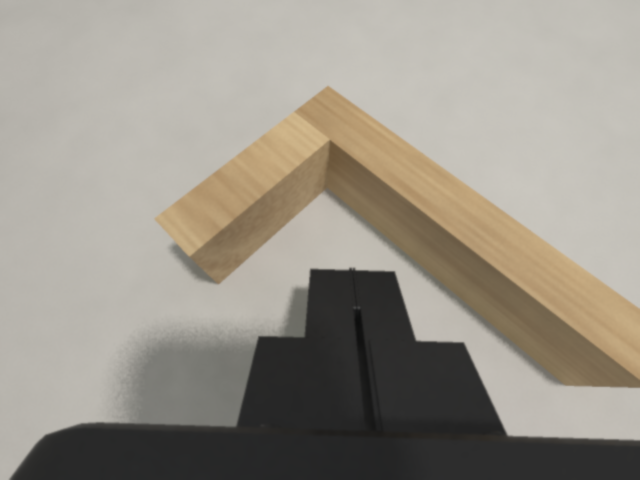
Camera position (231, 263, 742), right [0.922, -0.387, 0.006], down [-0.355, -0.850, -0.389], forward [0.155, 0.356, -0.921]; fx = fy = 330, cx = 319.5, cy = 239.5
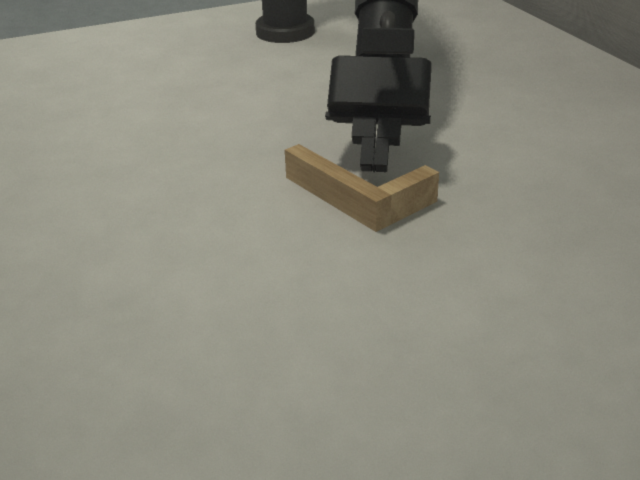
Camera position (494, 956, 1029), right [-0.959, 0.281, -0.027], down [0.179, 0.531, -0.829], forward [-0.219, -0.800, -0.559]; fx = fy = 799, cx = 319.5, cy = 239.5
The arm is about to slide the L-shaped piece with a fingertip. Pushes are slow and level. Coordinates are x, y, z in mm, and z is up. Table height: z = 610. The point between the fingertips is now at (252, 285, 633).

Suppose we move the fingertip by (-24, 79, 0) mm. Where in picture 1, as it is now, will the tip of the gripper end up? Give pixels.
(217, 136)

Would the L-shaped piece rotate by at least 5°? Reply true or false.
true
